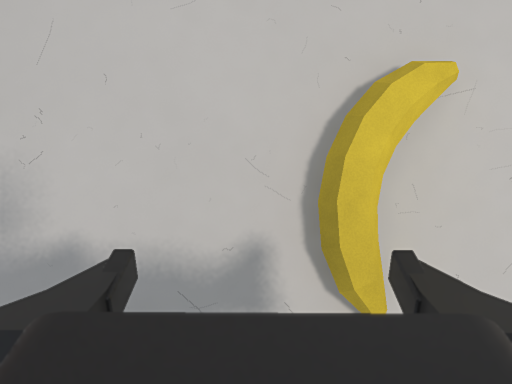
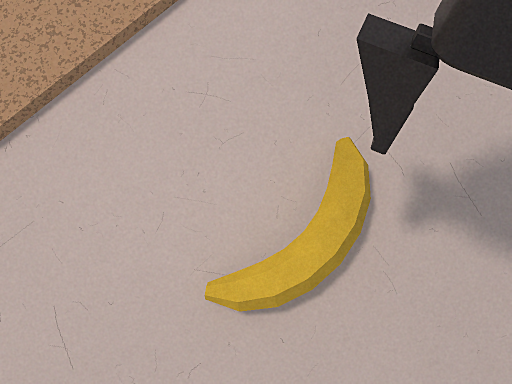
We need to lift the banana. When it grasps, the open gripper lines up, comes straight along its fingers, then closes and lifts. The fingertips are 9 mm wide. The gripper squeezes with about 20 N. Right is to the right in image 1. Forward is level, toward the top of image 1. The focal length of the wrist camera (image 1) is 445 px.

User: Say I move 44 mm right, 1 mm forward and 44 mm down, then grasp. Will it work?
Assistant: No.
